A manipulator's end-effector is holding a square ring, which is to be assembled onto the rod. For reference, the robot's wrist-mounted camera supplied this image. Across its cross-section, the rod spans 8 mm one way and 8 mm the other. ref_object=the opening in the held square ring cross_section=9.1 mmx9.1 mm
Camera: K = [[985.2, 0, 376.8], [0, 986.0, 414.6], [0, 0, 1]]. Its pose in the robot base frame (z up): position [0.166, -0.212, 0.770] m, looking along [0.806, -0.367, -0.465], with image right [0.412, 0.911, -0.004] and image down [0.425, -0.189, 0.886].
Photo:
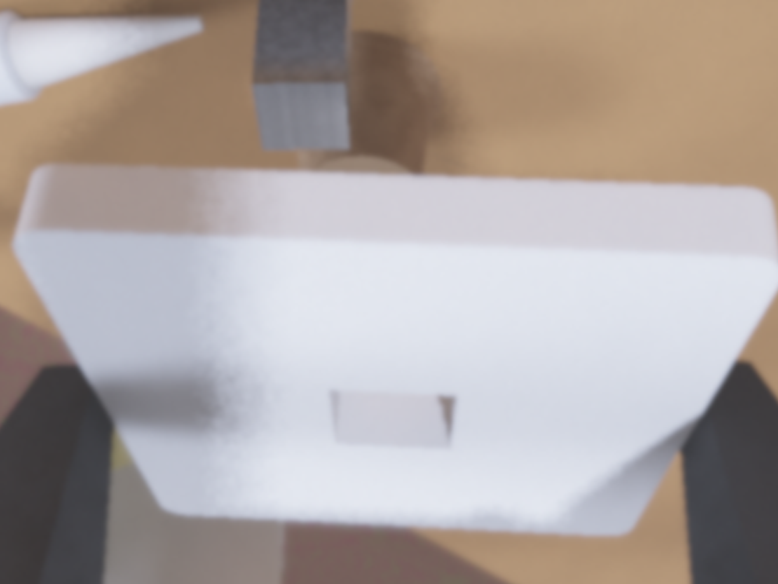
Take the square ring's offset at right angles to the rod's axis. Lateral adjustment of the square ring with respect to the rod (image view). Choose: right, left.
Left

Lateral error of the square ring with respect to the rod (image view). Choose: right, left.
Right

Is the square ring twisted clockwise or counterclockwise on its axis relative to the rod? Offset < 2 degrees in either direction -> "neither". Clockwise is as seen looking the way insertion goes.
neither

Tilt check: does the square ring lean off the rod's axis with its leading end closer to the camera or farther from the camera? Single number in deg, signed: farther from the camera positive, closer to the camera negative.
-0.9

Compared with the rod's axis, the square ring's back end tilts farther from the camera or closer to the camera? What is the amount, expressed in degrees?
0.9 degrees farther

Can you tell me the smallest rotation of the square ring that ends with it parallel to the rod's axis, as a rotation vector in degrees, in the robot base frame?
[-3, 1, 0]

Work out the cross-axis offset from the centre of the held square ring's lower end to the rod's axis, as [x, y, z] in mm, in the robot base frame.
[-2.9, -7.8, 0.0]

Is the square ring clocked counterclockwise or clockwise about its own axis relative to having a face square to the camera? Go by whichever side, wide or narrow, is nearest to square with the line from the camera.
Counterclockwise

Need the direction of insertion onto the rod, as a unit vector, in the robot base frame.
[0.00, 0.00, -1.00]

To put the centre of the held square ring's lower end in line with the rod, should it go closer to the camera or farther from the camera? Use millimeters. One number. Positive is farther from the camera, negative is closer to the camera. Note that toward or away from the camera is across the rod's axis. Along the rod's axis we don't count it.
+1.0

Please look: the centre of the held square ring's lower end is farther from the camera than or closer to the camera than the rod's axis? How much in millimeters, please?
1.0 mm closer

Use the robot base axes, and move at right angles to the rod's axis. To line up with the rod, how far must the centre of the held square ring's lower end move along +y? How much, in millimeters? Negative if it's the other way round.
-7.8

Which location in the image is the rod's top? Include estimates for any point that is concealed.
(302, 117)

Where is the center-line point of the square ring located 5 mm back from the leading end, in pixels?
(393, 420)

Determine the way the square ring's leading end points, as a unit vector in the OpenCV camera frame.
[0.06, -0.89, 0.45]

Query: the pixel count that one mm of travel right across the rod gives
11.2

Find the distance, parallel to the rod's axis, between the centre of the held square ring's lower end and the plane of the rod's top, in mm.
25.8 mm

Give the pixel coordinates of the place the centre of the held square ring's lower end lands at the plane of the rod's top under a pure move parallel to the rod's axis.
(394, 112)

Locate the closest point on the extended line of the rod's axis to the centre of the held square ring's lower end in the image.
(289, 366)

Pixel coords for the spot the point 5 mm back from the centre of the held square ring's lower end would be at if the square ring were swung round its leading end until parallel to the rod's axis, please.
(396, 420)
